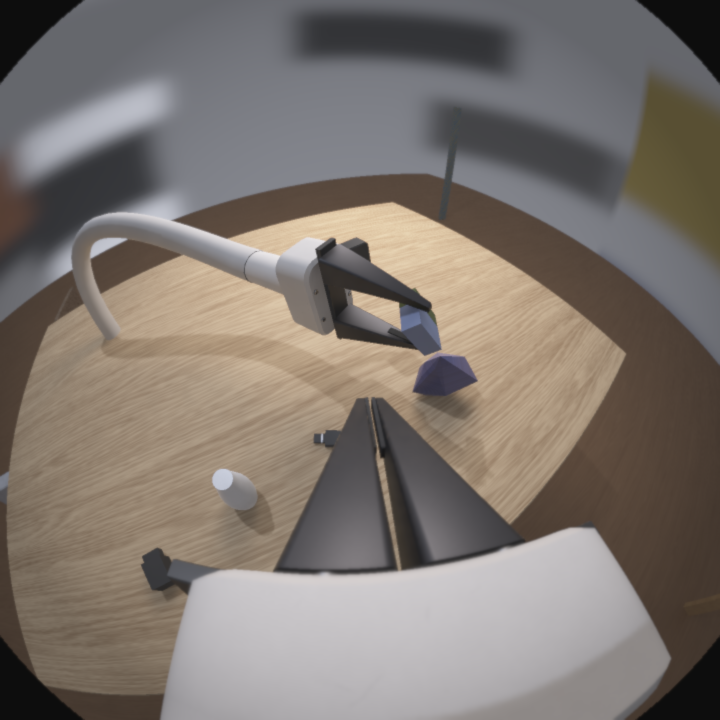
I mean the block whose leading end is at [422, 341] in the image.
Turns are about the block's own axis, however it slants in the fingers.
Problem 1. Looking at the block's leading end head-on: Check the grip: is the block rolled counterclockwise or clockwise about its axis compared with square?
Counterclockwise

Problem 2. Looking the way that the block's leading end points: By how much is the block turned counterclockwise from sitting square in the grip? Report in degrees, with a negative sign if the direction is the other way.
-30.4

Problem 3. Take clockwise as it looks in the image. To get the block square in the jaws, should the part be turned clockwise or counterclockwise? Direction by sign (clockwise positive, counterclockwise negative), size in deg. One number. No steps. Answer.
30.4
